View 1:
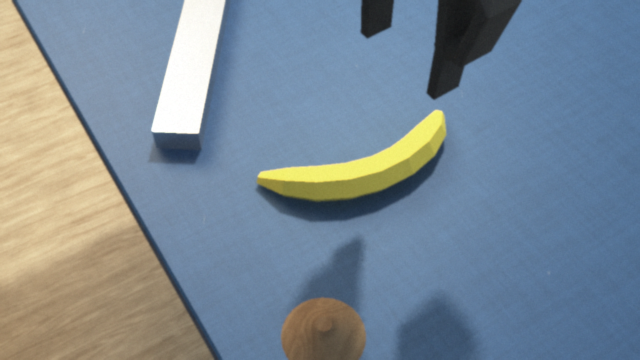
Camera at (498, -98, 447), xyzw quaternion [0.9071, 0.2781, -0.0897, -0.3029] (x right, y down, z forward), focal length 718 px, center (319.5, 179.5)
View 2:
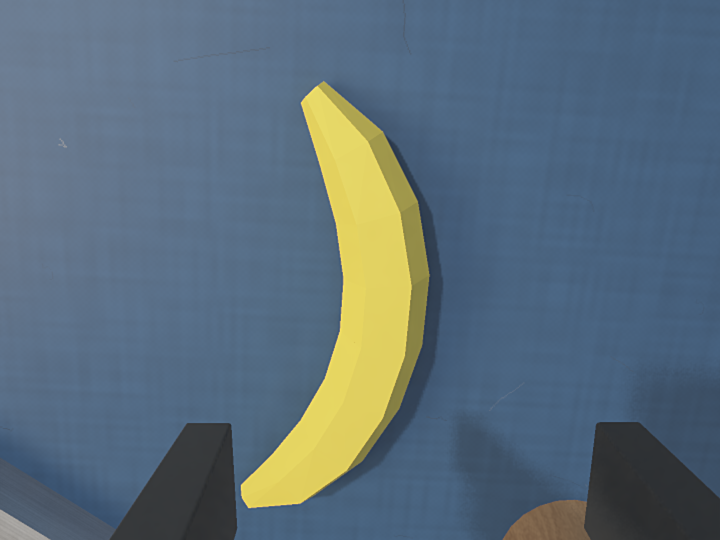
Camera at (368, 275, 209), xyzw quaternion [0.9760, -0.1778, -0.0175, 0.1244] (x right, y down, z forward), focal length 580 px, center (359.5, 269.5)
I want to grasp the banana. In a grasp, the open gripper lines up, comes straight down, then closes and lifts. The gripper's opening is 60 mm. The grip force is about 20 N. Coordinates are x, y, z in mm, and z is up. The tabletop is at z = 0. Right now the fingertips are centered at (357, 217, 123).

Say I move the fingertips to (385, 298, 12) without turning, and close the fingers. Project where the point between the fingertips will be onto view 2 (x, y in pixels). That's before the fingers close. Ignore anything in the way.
(378, 32)

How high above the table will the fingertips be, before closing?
12 mm

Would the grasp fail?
Yes.

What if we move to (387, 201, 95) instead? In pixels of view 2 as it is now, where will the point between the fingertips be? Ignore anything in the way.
(555, 417)

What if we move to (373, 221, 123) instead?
(499, 428)

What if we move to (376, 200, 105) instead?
(521, 466)
